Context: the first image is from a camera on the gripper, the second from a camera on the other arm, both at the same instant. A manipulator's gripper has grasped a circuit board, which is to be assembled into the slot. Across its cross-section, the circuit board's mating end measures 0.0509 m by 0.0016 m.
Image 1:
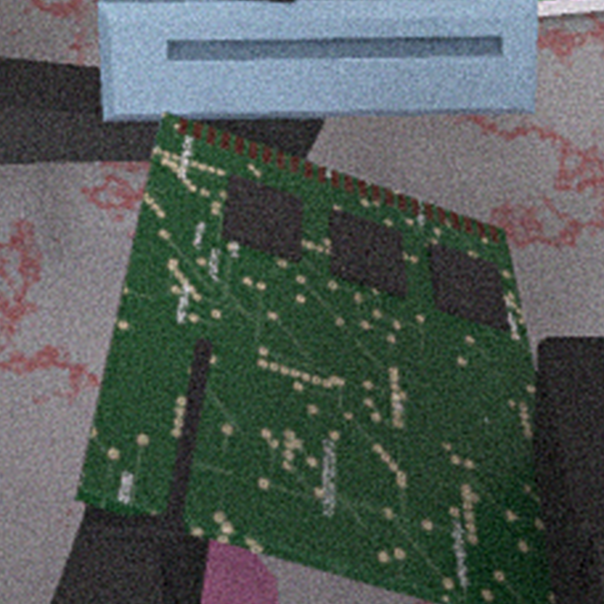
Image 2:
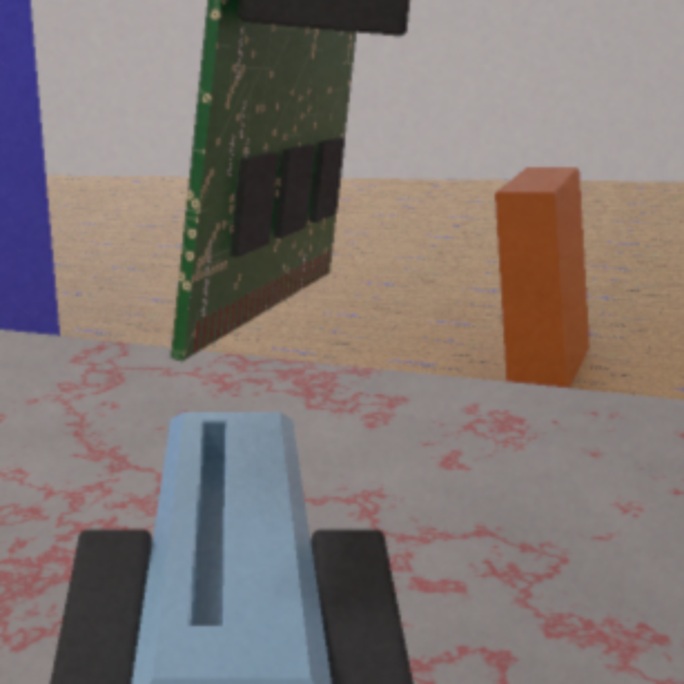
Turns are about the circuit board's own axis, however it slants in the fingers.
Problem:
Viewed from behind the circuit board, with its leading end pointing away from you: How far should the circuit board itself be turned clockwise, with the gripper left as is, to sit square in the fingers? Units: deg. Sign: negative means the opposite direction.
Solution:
-24

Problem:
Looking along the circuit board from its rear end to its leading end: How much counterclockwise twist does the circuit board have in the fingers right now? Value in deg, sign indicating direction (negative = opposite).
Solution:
-24

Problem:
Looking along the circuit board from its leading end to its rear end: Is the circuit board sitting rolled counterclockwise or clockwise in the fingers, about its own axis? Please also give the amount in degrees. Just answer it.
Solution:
Counterclockwise, 24°

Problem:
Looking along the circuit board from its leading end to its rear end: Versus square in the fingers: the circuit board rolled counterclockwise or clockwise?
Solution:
Counterclockwise
